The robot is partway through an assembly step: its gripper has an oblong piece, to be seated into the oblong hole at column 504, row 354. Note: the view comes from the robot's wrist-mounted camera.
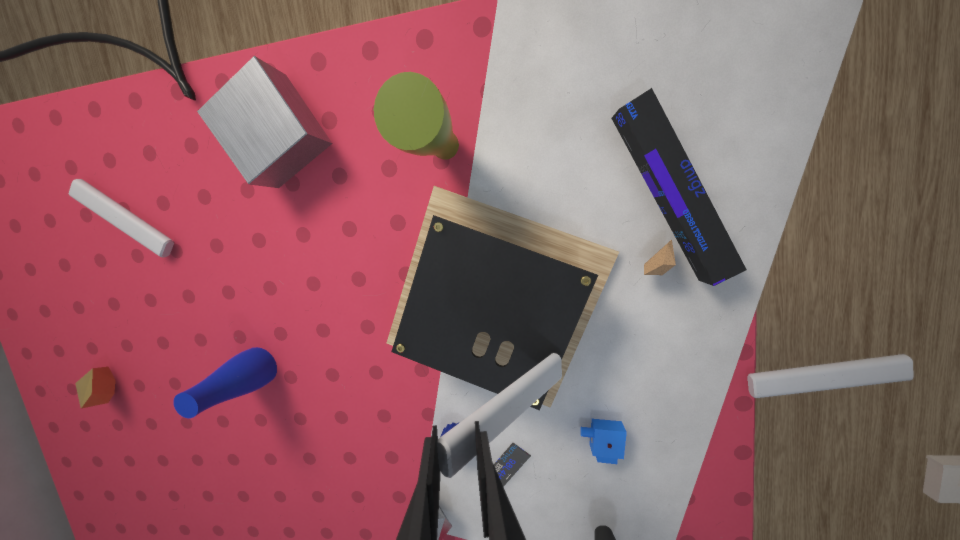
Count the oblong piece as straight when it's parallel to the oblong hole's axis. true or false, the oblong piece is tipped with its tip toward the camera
true
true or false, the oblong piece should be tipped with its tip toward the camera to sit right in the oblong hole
false
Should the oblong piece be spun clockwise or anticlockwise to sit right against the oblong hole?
clockwise
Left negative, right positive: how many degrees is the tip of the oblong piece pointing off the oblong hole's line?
33°
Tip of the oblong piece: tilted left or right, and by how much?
Right by 33°
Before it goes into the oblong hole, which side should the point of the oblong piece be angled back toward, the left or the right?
It should be angled back toward the left.
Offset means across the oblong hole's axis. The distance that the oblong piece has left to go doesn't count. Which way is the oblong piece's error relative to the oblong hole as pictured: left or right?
Right
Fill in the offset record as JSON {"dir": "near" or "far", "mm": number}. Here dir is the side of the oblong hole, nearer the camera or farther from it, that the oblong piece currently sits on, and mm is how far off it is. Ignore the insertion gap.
{"dir": "far", "mm": 6.0}
